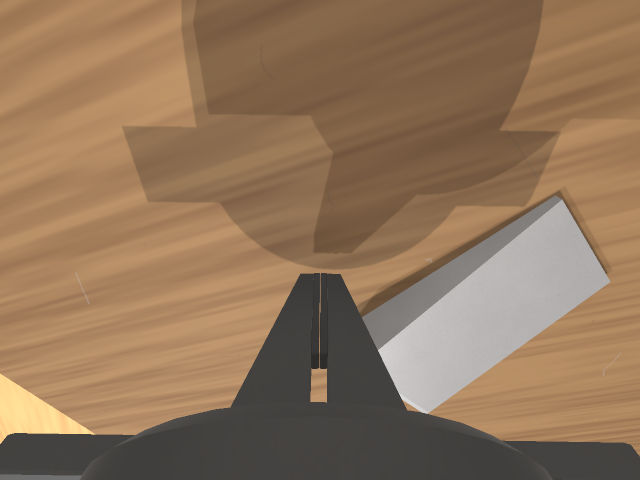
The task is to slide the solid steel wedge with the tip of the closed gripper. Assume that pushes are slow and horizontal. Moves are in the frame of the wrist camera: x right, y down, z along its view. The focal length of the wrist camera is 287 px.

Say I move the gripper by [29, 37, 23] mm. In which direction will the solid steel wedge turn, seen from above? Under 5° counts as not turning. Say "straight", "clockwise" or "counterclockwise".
counterclockwise

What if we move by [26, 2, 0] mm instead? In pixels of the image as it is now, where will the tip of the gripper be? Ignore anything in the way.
[396, 287]

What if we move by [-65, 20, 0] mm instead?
[128, 338]
